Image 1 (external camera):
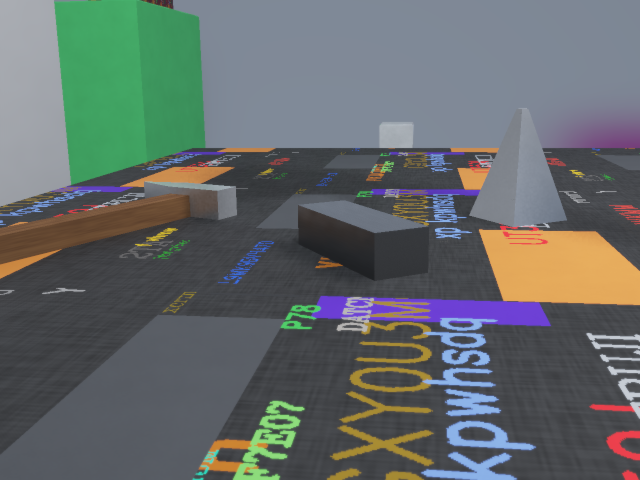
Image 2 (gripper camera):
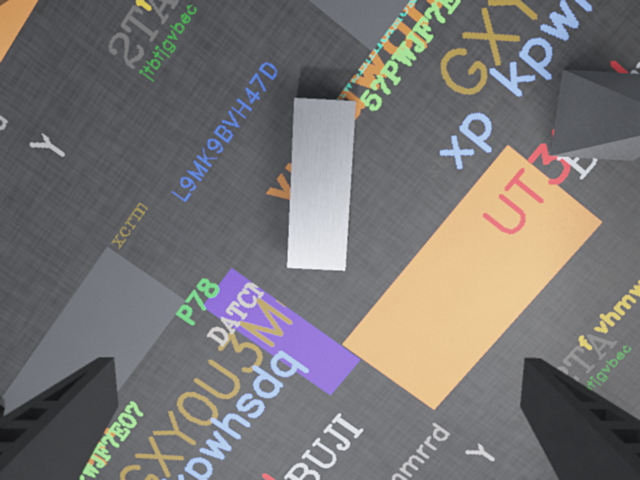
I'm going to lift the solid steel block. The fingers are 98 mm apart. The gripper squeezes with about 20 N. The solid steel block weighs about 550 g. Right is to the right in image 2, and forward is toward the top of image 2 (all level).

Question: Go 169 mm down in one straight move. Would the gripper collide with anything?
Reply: No
